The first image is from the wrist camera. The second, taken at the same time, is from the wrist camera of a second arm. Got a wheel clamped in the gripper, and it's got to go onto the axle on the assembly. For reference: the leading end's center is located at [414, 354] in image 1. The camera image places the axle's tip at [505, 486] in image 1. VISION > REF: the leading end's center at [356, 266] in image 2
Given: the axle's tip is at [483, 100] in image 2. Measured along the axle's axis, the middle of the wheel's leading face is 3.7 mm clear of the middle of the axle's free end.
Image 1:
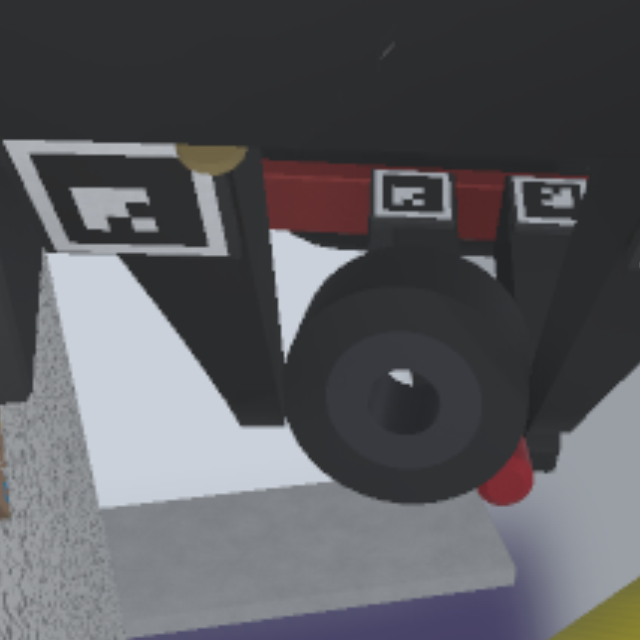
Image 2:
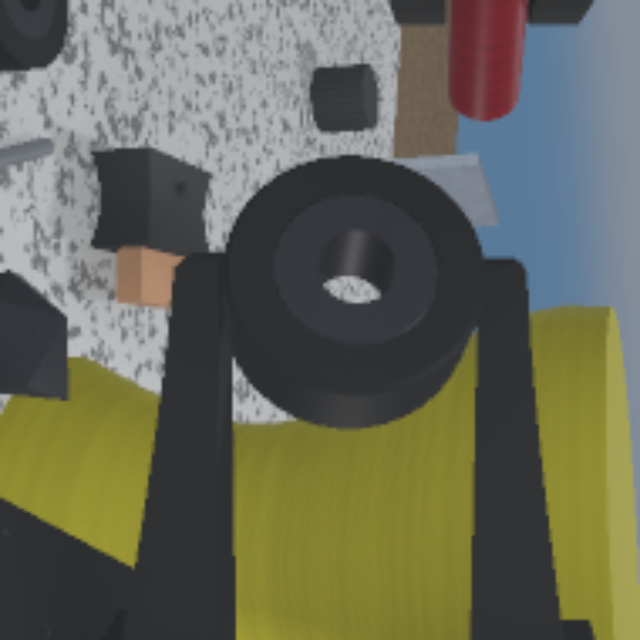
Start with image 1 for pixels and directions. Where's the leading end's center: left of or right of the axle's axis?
left
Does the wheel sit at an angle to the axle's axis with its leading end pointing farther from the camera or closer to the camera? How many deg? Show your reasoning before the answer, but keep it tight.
Leading end at [414, 354]
10 mm back along its center line: [406, 389]
If it were straight, that would be at [417, 384]
The difference has a component of 3.2 px farther from the camera
At about 6.69 px/mm, that's 3.2 / 6.69 = 0.5 mm
Its tail end leans asin(0.5 / 10) = 3° that way, so its leading end points closer to the camera
Final answer: closer, 3 deg
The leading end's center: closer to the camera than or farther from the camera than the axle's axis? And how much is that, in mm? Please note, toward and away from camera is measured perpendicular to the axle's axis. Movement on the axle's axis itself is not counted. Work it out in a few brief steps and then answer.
Image 1: leading end at [414, 354], axle at [505, 486]
Image 2: leading end at [356, 266], axle at [483, 100]
Let g be the gap along the axis, d the offset away from image 1's camera, and s the offset to the right in image 1
s ≈ -10.5 mm
In image 1 it looks -21.3 mm out along the axis: 0.52 g + 0.85 d + 0.05 s = -21.3
In image 2 it looks 21.6 mm out along the axis: 0.62 g - 0.77 d + 0.13 s = 21.6
Solving: g = 3.8 mm, d = -26.8 mm
Final answer: closer, 26.8 mm
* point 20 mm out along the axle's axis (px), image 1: [520, 556]
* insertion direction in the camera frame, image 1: [-0.02, -0.58, 0.81]
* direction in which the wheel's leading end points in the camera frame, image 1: [0.12, -0.64, 0.76]
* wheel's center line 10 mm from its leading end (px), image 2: [350, 298]
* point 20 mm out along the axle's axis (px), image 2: [478, 183]
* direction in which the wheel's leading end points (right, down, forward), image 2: [0.14, -0.49, -0.86]
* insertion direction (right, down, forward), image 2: [0.00, -0.56, -0.83]
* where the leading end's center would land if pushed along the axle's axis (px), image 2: [355, 251]
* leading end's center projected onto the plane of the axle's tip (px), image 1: [413, 344]
